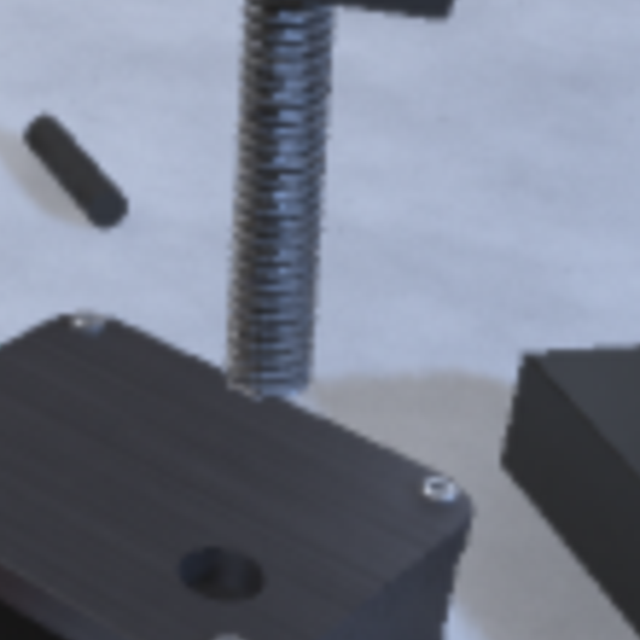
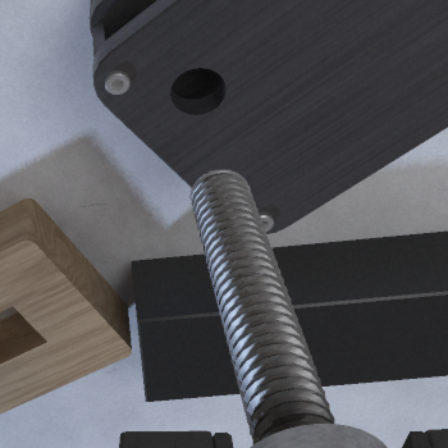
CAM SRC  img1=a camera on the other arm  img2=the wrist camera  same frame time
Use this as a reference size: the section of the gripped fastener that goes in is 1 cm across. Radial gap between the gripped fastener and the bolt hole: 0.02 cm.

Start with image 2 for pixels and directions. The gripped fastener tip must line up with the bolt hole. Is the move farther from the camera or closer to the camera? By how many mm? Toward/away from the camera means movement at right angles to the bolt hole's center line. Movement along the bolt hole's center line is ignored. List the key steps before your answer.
Image 2: leading end at [219, 192], bolt hole at [198, 91]
Image 1: leading end at [267, 379], bolt hole at [221, 574]
Let g be the gap along the axis, d the offset away from image 2's camera, and s the offset to the right in image 2
s ≈ -0.5 mm
In image 2 it looks 16.8 mm out along the axis: 0.56 g + 0.83 d = 16.8
In image 1 it looks 22.4 mm out along the axis: 0.81 g + 0.32 d + 0.49 s = 22.4
Solving: g = 27.2 mm, d = 1.9 mm
Answer: 1.9 mm closer
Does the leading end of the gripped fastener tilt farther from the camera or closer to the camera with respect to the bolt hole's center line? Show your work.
Leading end at [219, 192]
30 mm back along its center line: [259, 320]
If it were straight, that would be at [252, 332]
The difference has a component of 9.9 px closer to the camera
At about 5.1 px/mm, that's 9.9 / 5.1 = 1.9 mm
Its tail end leans asin(1.9 / 30) = 4° that way, so its leading end points farther from the camera
Answer: farther
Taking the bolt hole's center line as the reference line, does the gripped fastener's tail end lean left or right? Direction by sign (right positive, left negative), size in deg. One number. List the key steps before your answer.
Leading end at [219, 192]
30 mm back along its center line: [259, 320]
If it were straight, that would be at [252, 332]
The difference has a component of 9.0 px right
At about 7.47 px/mm, that's 9.0 / 7.47 = 1.2 mm
Its tail end leans asin(1.2 / 30) = 2° that way, so its leading end points left
Answer: 2
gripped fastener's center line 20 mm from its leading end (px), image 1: [276, 222]
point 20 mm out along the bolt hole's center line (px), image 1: [241, 432]
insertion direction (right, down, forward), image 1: [-0.05, 0.91, 0.42]
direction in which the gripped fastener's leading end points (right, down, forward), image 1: [0.03, 0.91, 0.41]
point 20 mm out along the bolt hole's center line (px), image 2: [213, 156]
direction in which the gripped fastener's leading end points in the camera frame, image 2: [-0.04, -0.49, 0.87]
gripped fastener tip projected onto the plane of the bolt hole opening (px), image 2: [197, 101]
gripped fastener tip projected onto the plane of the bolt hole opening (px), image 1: [239, 573]
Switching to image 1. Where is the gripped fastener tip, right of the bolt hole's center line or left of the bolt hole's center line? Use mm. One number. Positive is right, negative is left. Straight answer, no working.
2.0
